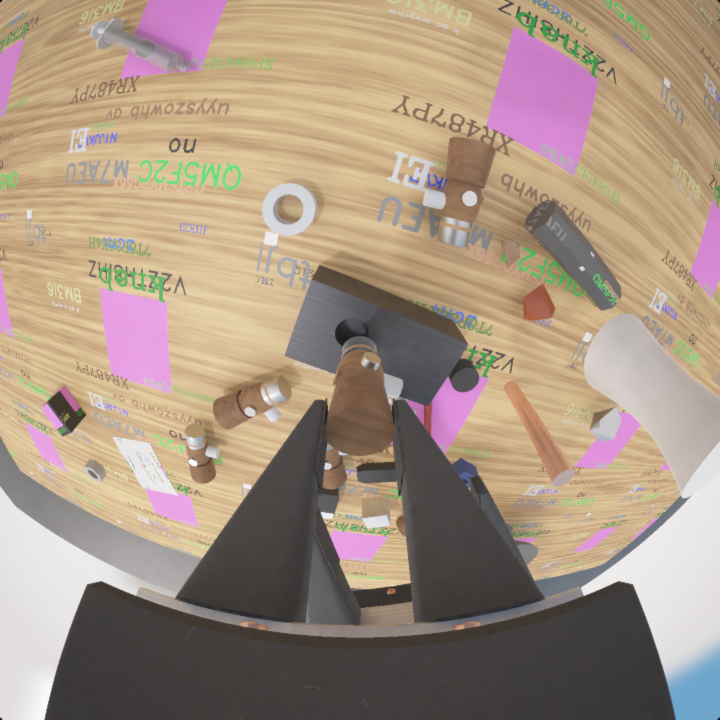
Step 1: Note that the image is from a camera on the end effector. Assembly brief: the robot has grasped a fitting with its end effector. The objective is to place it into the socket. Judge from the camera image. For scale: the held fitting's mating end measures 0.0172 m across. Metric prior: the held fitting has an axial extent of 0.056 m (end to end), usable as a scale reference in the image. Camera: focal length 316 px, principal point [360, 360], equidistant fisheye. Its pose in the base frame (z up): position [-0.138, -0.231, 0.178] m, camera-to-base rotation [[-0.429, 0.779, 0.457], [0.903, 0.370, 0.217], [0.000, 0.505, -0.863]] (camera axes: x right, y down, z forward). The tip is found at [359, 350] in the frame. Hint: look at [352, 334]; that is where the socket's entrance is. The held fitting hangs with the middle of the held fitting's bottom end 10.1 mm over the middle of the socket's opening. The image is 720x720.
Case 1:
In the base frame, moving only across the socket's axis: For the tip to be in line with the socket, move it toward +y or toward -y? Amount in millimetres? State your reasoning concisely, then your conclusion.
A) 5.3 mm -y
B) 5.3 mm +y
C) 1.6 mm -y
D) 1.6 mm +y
Move to the right ≈ -4.0 mm, along [-0.40, 0.92, 0.00]
Move away from the viewer ≈ -4.1 mm, along [0.92, 0.40, 0.00]
y: -4.0 × 0.92 + -4.1 × 0.4 = -5.3 mm
Answer: A
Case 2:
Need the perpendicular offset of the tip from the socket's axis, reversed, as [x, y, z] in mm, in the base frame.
[-2.1, -5.4, 0.0]
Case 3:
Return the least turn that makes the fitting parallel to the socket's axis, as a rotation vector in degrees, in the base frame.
[1, -2, 0]
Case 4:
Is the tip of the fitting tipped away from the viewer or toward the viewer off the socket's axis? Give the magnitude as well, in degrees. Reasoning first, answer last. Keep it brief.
Tip at [359, 350]
50 mm back along its center line: [359, 422]
If it were straight, that would be at [359, 417]
The difference has a component of 4.2 px away from the viewer
At about 2.07 px/mm, that's 4.2 / 2.07 = 2.0 mm
Its tail end leans asin(2.0 / 50) = 2° that way, so its tip points toward the viewer
Answer: toward, 2°
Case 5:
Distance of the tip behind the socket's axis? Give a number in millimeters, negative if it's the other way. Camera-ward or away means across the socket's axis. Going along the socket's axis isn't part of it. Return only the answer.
4.1
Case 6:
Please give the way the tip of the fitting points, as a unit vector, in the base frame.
[-0.04, -0.02, -1.00]
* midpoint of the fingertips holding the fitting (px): [359, 412]
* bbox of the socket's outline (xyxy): [334, 318, 369, 349]
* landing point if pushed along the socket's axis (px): [359, 341]
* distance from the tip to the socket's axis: 5.8 mm
